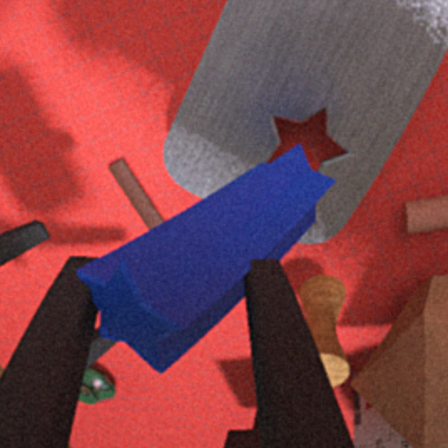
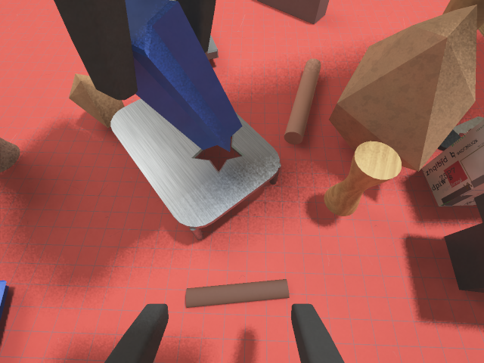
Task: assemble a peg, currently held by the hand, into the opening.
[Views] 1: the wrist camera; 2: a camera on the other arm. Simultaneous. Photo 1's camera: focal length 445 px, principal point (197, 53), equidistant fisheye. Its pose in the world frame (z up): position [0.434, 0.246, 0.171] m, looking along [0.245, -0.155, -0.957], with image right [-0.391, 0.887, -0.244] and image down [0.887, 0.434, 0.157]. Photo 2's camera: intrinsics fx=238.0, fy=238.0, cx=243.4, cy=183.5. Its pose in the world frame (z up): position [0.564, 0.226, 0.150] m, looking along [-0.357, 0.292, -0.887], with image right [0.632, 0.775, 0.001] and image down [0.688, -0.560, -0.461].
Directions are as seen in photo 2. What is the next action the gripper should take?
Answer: Tilt the peg's rear end 14 degrees right and 15 degrees farther from the camera, pivoting on its leading end. Turn it 23 degrees clockwise, as seen from its rear end. Move the peg 2 mm left and 4 mm farther from the camera. Then push it straight in.
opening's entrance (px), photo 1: (304, 147)
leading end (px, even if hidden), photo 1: (296, 183)
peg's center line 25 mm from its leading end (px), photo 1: (259, 215)
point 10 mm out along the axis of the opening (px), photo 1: (304, 158)
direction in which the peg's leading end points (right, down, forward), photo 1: [0.57, -0.09, 0.82]
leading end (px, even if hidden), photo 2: (219, 132)
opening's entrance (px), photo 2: (218, 149)
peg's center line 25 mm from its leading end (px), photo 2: (203, 112)
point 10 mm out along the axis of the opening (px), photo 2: (216, 139)
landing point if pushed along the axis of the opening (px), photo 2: (222, 154)
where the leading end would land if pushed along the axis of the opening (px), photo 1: (299, 158)
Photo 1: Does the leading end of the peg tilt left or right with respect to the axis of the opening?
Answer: right
